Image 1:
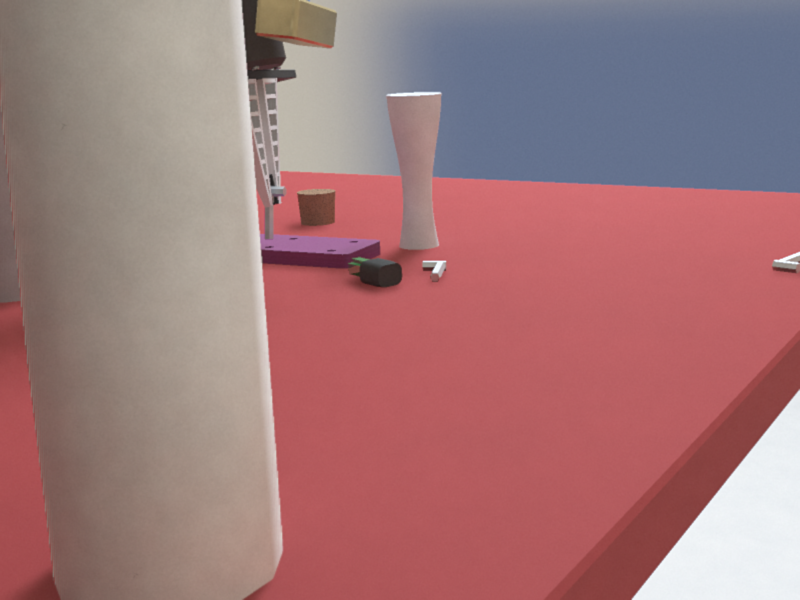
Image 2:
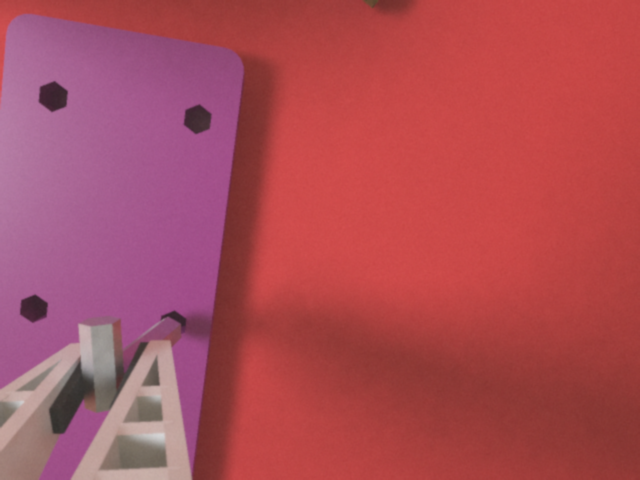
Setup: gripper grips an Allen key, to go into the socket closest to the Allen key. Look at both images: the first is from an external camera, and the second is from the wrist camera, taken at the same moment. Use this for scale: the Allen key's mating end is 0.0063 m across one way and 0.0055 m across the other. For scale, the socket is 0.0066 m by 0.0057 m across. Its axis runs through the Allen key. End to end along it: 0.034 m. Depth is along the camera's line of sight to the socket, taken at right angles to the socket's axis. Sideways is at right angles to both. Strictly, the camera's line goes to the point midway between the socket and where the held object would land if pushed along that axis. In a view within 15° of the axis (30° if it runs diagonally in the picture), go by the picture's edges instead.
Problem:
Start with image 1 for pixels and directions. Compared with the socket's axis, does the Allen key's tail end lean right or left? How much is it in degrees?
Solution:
right, 4°
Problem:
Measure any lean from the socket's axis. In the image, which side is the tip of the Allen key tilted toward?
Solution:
Left
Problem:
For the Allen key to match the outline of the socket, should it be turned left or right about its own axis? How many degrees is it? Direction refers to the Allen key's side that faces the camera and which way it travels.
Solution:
left, 9°
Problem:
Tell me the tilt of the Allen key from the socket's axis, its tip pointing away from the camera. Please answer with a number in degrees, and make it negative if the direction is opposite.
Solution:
-9
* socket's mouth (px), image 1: (269, 247)
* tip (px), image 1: (268, 239)
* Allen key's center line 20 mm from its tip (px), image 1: (269, 208)
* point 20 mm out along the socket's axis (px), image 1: (267, 216)
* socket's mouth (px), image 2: (173, 324)
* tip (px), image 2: (169, 330)
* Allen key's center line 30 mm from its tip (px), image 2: (107, 383)
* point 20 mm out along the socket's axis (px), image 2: (156, 353)
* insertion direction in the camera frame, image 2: [-0.10, -0.13, 0.99]
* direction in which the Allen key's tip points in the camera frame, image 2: [0.07, -0.13, 0.99]
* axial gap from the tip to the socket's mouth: 5.1 mm
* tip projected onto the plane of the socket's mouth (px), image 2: (172, 323)
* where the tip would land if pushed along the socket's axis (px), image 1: (269, 247)
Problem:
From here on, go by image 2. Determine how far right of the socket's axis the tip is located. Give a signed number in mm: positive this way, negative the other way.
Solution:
0.0
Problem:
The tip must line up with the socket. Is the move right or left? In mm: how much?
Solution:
0.0 mm
